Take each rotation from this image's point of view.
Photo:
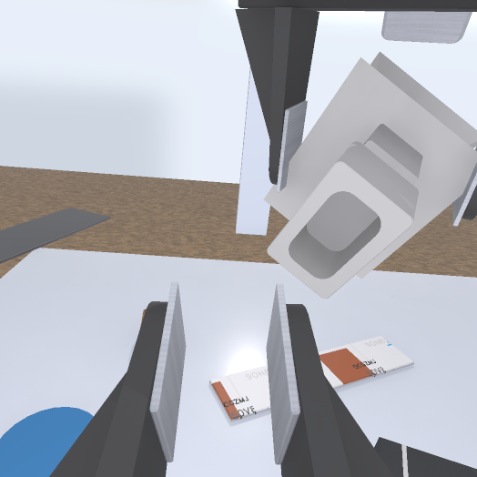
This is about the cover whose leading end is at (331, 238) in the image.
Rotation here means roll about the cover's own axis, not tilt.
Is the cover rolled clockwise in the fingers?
Yes
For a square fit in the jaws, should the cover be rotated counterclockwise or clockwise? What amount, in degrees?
Counterclockwise, 29 degrees
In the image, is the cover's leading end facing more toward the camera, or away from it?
Toward
